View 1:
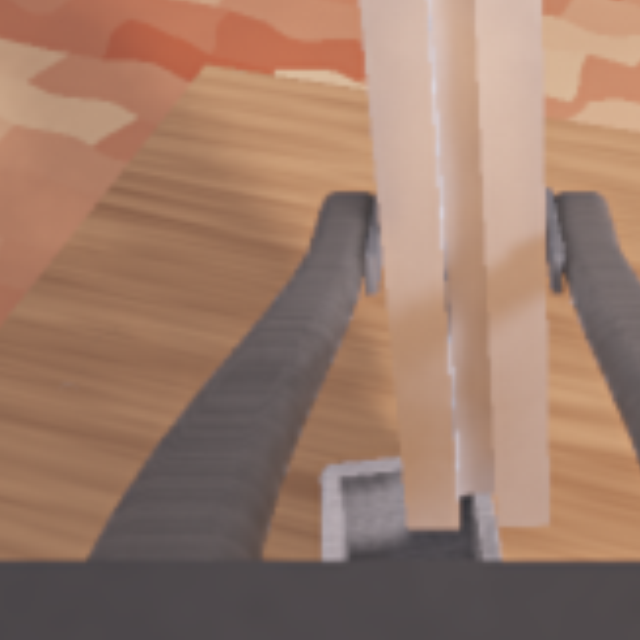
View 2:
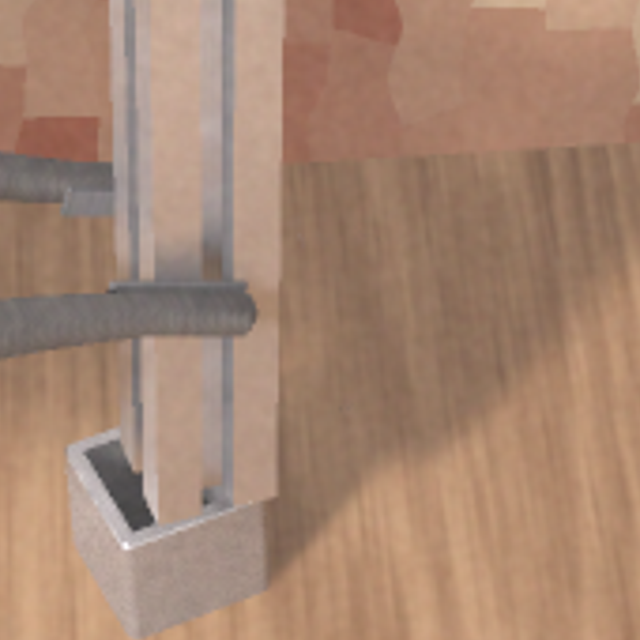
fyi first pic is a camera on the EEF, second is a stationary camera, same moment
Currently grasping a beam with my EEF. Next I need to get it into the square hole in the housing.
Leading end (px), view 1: (478, 469)
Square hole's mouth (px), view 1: (409, 528)
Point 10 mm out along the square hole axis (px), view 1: (406, 484)
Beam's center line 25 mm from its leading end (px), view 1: (471, 344)
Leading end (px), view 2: (197, 469)
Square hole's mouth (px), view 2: (164, 470)
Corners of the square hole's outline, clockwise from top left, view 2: (82, 451), (194, 410), (246, 490), (132, 532)
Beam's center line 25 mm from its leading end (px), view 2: (197, 356)
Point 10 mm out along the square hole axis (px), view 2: (161, 428)
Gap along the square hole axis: 9.5 mm
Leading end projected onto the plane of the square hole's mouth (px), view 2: (200, 509)
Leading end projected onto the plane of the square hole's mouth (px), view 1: (479, 510)

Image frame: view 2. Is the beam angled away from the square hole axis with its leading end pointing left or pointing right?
Left

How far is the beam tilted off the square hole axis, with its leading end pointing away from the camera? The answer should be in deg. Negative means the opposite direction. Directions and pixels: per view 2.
-2

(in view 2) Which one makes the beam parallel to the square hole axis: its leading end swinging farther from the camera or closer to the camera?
Farther

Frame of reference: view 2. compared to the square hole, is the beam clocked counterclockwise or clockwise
clockwise

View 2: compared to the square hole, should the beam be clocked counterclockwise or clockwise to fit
counterclockwise

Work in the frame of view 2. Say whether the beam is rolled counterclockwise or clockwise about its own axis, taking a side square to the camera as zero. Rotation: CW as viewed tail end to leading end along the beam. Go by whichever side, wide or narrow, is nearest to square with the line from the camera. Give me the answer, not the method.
Counterclockwise

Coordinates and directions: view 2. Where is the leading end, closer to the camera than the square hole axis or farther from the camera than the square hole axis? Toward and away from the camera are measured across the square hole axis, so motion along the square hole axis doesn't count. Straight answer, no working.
Closer

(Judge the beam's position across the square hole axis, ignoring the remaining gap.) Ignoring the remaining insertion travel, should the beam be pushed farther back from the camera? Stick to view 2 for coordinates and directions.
Yes.

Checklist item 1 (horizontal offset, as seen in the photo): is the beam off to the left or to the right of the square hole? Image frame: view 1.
Right

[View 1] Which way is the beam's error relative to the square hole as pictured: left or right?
Right
